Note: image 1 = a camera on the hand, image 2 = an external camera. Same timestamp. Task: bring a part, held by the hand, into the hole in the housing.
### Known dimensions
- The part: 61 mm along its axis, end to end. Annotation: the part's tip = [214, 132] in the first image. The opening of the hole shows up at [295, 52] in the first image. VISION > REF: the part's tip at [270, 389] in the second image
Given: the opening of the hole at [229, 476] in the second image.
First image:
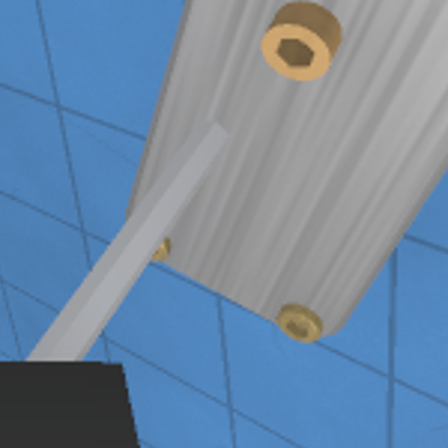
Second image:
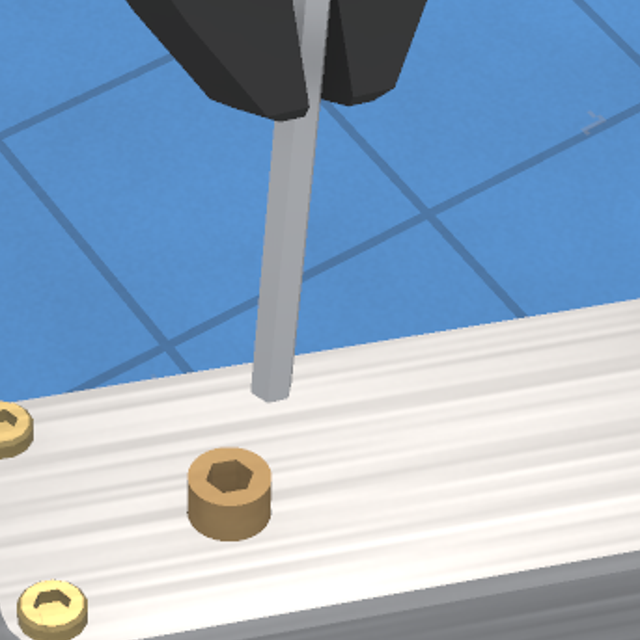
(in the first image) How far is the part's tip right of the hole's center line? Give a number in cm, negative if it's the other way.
-0.3
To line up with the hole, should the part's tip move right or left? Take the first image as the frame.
Right
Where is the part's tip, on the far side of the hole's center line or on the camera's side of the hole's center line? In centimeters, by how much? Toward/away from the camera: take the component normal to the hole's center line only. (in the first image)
Far side, 0.3 cm
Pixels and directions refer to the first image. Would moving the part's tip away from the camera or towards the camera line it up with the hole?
Towards
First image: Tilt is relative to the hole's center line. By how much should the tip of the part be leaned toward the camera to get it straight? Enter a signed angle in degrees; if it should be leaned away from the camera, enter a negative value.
-2°
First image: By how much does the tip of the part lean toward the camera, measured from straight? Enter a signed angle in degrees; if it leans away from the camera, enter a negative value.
2°
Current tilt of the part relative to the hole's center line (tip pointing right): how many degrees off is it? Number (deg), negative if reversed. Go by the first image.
4
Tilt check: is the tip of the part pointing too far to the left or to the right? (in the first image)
right
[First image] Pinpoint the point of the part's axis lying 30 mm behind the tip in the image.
[55, 358]
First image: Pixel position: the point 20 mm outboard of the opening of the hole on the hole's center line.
[230, 175]
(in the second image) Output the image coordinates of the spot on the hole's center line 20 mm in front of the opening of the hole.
[232, 311]
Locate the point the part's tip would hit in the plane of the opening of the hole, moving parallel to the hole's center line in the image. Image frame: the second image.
[267, 498]
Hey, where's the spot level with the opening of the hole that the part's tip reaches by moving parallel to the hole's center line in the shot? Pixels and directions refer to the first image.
[258, 55]
